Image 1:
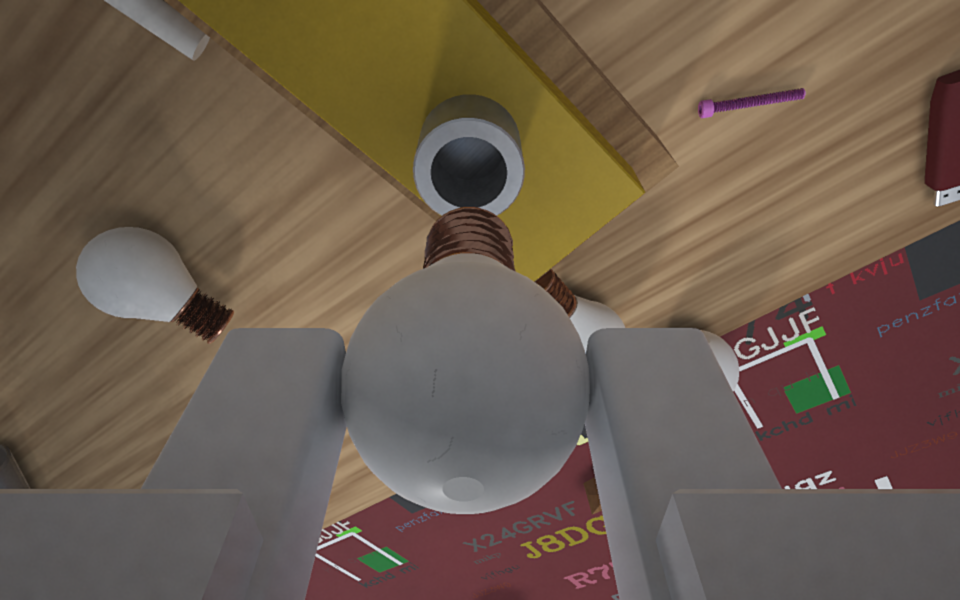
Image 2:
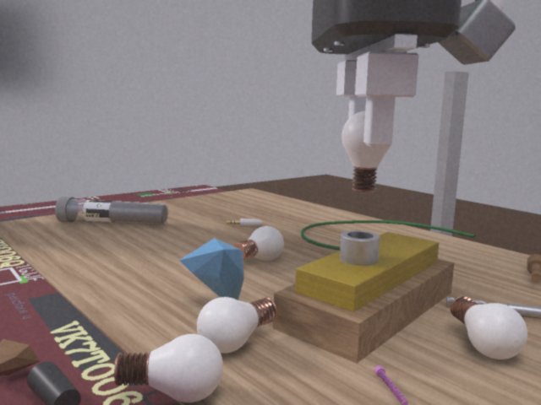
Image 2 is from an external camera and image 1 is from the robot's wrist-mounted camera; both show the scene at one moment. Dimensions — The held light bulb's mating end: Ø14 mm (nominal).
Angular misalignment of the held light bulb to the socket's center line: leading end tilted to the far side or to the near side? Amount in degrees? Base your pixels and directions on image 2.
0°
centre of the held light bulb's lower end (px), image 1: (469, 243)
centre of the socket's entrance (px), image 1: (468, 174)
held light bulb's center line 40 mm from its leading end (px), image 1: (464, 448)
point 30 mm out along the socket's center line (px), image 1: (466, 255)
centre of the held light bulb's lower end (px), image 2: (363, 190)
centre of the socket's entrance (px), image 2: (360, 235)
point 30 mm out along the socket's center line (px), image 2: (363, 184)
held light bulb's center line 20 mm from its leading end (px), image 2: (365, 155)
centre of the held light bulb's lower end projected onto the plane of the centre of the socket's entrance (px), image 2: (361, 235)
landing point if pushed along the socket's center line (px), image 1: (471, 172)
